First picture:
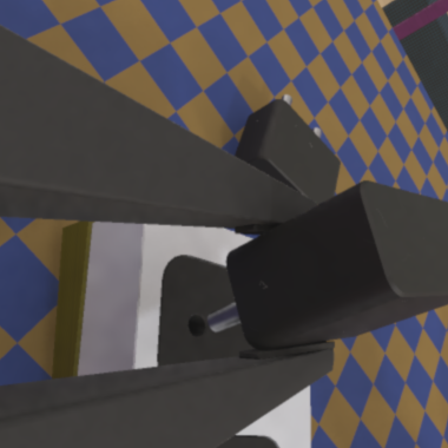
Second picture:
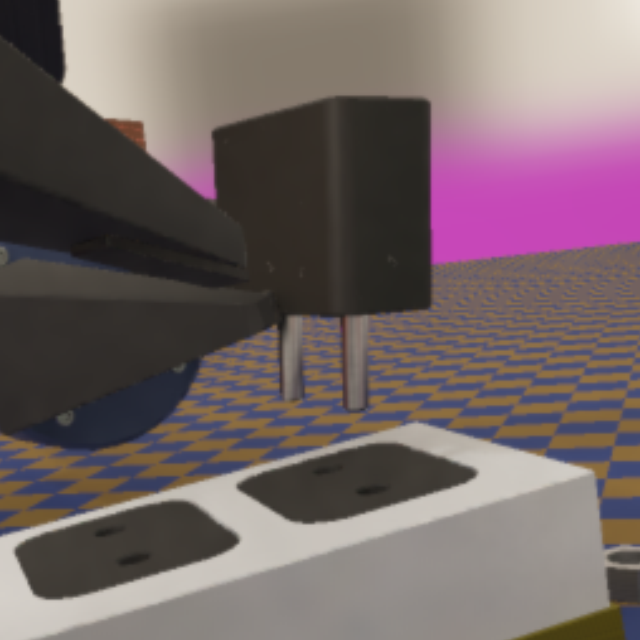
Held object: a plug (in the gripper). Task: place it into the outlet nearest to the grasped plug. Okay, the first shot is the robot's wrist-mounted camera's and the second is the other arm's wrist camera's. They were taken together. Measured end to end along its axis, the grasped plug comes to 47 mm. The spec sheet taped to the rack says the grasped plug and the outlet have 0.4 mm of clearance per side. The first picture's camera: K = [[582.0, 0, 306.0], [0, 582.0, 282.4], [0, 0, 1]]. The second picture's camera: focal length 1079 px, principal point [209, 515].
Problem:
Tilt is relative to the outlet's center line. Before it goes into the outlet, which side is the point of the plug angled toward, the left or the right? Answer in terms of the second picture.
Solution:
It's angled toward the left.
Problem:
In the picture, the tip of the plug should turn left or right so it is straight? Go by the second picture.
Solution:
right
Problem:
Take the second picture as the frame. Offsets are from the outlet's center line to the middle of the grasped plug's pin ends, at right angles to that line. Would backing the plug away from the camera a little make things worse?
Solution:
Yes
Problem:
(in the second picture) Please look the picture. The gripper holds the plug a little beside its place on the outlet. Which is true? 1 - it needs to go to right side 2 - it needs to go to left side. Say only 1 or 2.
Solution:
1
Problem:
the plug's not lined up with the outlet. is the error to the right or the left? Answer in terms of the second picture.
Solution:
to the left
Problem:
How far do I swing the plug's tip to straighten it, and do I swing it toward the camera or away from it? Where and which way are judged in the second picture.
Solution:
3°, away from the camera
